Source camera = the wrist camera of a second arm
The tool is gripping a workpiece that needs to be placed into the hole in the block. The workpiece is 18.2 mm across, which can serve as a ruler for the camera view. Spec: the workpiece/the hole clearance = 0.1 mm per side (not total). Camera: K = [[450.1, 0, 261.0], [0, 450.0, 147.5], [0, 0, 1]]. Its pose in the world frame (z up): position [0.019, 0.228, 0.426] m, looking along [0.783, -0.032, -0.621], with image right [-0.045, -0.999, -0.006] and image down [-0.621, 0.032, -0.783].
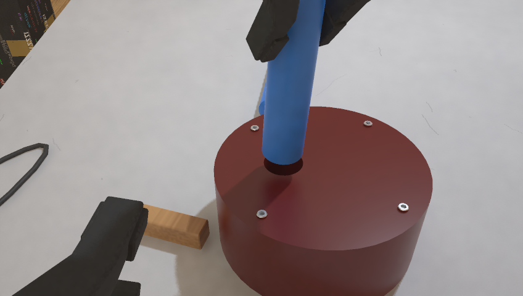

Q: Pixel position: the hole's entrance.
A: (283, 162)

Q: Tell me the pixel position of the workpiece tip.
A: (281, 153)

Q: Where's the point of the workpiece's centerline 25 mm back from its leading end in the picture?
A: (286, 108)

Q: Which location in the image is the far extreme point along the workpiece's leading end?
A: (282, 143)

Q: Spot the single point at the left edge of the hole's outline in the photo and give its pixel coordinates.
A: (263, 161)

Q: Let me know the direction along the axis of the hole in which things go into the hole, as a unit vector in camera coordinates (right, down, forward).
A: [0.01, 0.78, 0.62]

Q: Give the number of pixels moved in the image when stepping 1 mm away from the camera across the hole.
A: 1.4

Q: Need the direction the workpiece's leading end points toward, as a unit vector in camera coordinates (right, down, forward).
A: [-0.05, 0.74, 0.67]

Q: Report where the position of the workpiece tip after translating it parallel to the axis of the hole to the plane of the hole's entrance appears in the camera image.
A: (281, 170)

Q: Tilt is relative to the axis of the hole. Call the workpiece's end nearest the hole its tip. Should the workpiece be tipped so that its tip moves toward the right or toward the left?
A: Its tip should move toward the right.

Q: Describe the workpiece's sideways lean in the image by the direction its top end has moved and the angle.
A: Right, 3°

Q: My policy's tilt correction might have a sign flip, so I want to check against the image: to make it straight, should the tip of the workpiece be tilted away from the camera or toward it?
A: The tip should be tilted toward the camera.

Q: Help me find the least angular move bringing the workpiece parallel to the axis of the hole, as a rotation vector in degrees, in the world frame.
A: [-3, 4, 0]

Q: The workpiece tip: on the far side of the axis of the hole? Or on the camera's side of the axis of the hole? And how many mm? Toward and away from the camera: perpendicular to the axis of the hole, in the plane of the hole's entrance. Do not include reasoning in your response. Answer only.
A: 5.5 mm to the camera's side

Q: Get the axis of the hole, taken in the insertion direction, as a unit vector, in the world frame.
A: [0.00, 0.00, -1.00]

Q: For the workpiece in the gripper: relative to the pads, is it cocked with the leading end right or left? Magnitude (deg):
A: 1° left

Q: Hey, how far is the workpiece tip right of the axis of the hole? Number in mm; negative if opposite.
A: -0.8

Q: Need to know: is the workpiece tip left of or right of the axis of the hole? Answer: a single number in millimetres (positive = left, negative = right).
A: 0.8

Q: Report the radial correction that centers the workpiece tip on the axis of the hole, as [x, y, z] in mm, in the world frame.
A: [5.4, -1.3, 0.0]
